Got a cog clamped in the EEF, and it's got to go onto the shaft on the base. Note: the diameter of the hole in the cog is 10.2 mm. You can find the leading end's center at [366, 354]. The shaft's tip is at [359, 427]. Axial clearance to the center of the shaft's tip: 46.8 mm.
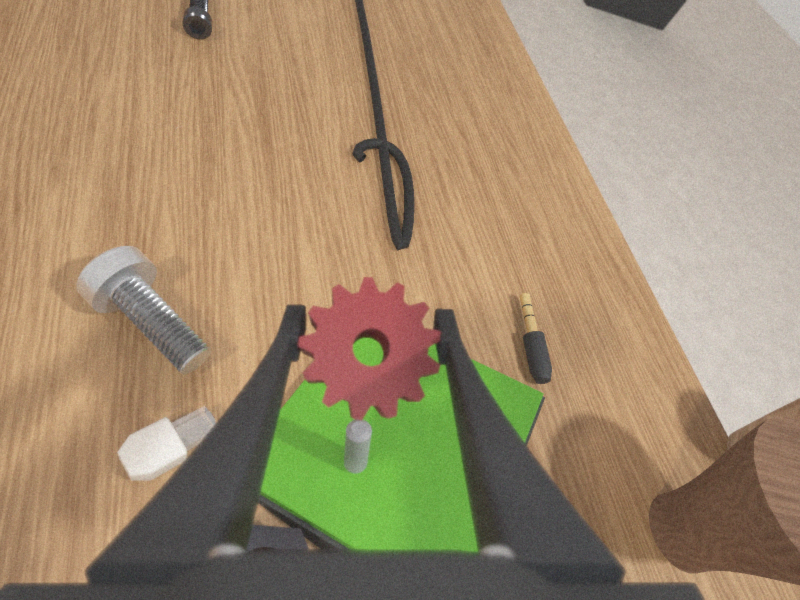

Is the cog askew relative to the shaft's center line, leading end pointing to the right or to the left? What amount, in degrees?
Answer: left, 3°
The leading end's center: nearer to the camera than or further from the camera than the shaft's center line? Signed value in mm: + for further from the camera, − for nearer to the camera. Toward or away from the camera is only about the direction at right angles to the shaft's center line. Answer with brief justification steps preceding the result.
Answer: Leading end at [366, 354], shaft at [359, 427]
Gap along the axis ≈ 46.8 mm
Pushed straight on, it lands at [358, 428]
Its miss has a component of 0.1 px nearer to the camera
Scale that way ≈ 2.4 px/mm
Offset = 0.1 / 2.4 = 0.0 mm
Final answer: 0.0
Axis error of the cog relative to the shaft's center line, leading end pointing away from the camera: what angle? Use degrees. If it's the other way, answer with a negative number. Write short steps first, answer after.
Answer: If it were straight, the cog would be seen about 37° from end-on
It's seen about 6° from end-on
Its rear end leans 37 - 6 = 31° nearer to the camera, so its leading end points further from the camera
Final answer: 31
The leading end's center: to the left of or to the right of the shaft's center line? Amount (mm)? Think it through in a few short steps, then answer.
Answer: Leading end at [366, 354], shaft at [359, 427]
Gap along the axis ≈ 46.8 mm
Pushed straight on, it lands at [358, 428]
Its miss has a component of 0.3 px to the left
Scale that way ≈ 2.66 px/mm
Offset = 0.3 / 2.66 = 0.1 mm
Final answer: left, 0.1 mm
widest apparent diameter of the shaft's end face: 15 px
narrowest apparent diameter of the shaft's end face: 14 px
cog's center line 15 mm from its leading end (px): [370, 349]
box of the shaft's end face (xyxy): [351, 421, 366, 434]
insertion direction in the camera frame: [-0.11, 0.67, 0.73]
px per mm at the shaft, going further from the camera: 2.4
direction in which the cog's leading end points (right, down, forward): [-0.13, 0.19, 0.97]
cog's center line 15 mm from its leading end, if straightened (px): [369, 323]
